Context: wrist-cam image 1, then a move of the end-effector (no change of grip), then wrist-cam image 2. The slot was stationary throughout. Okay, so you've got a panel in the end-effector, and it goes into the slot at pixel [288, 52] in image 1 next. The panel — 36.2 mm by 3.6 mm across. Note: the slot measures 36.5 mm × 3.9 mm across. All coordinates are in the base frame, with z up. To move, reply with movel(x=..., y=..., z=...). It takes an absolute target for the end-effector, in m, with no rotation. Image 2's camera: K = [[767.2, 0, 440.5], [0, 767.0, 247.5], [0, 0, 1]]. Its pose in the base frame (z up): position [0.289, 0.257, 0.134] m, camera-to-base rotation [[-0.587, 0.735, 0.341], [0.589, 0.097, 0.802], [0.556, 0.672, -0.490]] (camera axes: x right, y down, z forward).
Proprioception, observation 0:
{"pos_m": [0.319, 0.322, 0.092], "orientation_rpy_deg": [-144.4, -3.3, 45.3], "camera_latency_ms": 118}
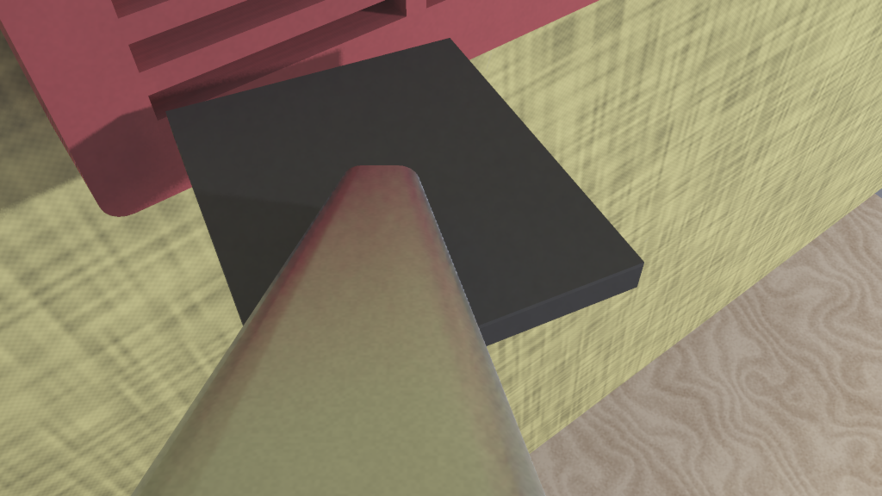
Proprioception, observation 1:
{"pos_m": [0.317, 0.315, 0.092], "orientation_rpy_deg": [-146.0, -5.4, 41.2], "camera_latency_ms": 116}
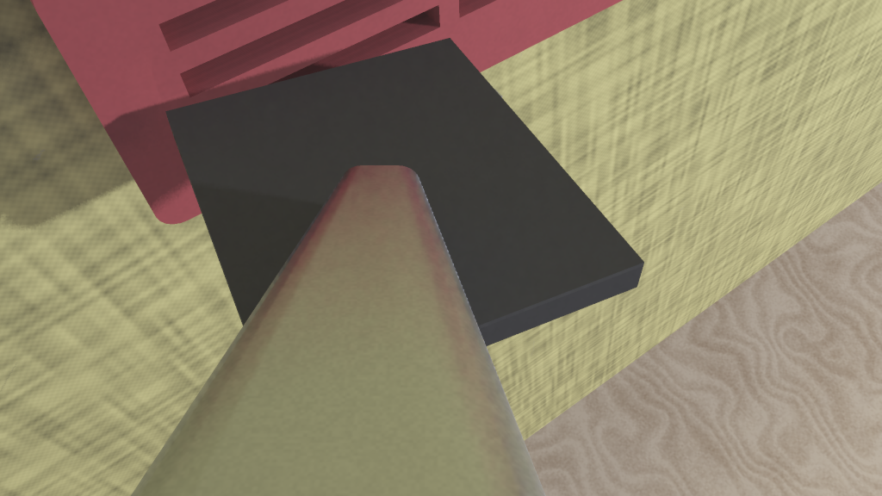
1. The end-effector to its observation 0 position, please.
movel(x=0.319, y=0.322, z=0.092)

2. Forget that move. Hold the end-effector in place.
movel(x=0.317, y=0.315, z=0.092)
